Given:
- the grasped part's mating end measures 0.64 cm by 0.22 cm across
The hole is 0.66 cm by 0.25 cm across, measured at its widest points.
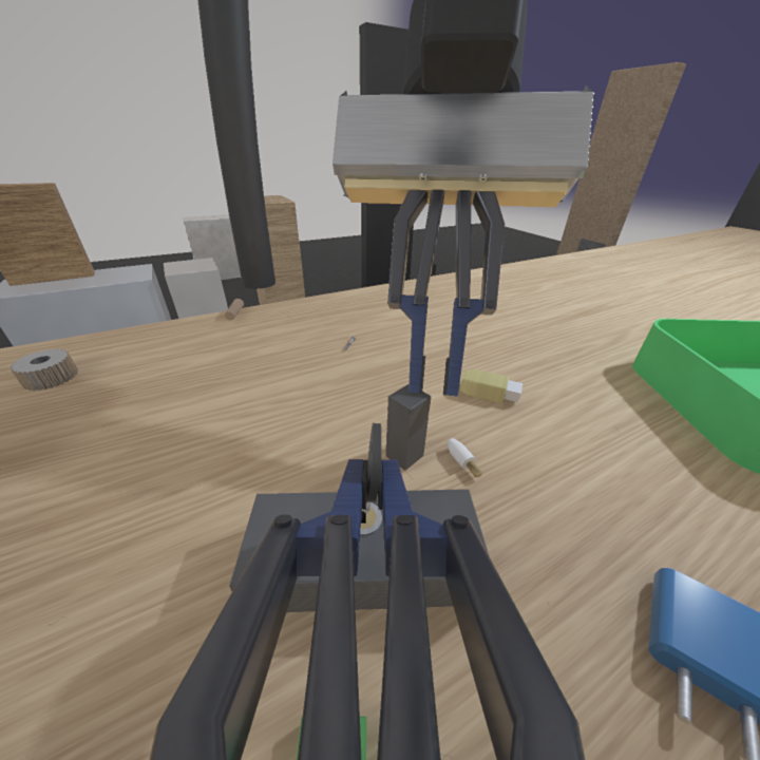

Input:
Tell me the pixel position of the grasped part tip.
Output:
(366, 510)
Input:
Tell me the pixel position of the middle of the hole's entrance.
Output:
(363, 517)
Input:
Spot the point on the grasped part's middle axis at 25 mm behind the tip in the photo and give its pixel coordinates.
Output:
(371, 478)
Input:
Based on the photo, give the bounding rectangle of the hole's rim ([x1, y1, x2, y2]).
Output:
[361, 510, 366, 523]
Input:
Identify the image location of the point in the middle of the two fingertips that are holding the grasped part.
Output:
(372, 471)
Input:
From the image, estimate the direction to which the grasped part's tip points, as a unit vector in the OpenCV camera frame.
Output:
[-0.11, 0.77, 0.63]
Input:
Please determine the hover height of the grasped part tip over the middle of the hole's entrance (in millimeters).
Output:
5.9
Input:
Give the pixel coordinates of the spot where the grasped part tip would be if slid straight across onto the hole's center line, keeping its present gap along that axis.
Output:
(363, 509)
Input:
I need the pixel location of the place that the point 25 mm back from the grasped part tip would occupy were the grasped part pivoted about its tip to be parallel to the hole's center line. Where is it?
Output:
(366, 474)
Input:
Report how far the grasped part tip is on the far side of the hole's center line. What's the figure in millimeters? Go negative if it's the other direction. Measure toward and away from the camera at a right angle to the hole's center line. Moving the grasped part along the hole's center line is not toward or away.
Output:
-0.5
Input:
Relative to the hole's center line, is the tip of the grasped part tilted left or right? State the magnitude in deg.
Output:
4.8 degrees left
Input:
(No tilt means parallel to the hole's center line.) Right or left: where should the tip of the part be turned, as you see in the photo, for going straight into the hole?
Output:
right
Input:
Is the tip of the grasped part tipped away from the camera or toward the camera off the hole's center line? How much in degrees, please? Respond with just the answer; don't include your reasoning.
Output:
4.5 degrees away
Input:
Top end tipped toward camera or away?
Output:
toward
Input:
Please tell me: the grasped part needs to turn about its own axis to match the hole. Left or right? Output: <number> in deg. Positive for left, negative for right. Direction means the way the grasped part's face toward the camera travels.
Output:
-1.9
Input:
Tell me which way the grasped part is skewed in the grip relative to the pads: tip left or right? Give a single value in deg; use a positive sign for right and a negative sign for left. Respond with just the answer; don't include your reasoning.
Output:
-4.9
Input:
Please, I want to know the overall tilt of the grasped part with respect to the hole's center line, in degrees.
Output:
6.6
